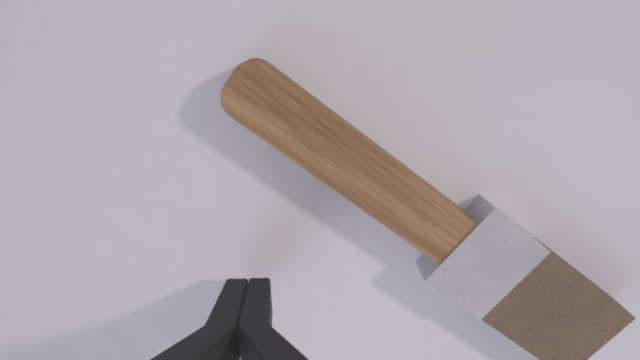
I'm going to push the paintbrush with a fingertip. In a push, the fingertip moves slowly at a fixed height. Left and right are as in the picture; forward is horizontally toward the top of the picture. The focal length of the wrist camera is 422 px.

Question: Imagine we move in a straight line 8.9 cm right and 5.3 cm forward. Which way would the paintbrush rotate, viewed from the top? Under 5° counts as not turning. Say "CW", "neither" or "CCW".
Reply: CW

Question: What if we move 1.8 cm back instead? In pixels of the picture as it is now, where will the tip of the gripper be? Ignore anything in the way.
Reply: [252, 337]
